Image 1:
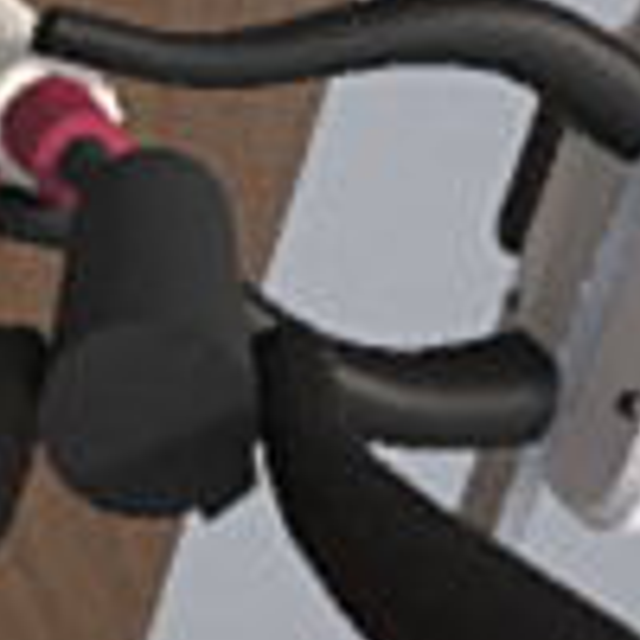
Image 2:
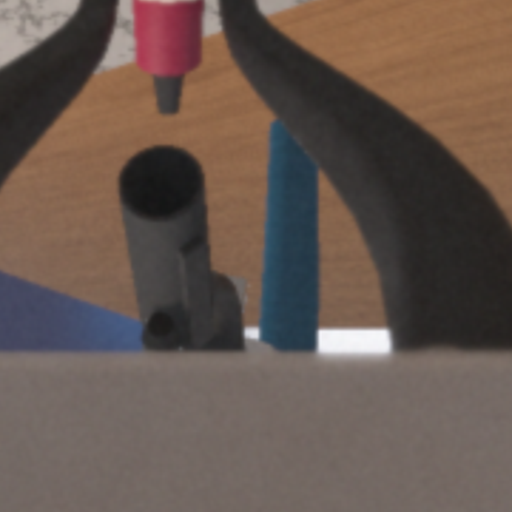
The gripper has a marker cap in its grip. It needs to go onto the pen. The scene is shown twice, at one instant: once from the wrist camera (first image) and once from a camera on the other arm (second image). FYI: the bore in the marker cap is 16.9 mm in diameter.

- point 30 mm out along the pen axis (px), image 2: (168, 235)
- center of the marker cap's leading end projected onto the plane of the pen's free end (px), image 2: (160, 108)

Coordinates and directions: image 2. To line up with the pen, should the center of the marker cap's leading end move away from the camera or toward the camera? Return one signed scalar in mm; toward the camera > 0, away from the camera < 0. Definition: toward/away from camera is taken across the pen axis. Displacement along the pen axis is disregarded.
0.5

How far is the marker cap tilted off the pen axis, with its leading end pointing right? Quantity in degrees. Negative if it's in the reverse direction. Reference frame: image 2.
-4

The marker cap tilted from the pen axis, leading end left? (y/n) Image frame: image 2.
yes
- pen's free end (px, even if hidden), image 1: (108, 189)
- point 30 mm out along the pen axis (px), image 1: (190, 279)
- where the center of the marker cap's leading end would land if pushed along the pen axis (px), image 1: (109, 176)
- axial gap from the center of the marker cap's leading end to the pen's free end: 16.9 mm
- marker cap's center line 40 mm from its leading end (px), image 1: (149, 375)
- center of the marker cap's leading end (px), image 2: (161, 180)
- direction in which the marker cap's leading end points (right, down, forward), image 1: [-0.02, -0.29, 0.96]

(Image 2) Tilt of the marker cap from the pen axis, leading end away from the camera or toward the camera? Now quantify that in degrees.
toward, 19°

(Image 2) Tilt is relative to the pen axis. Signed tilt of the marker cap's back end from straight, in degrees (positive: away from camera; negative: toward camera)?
+19°
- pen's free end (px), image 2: (168, 109)
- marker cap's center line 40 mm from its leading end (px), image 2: (173, 285)
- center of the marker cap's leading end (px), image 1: (152, 223)

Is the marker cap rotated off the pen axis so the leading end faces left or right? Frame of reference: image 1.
right

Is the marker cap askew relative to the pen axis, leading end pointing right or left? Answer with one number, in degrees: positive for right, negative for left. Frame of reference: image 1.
19
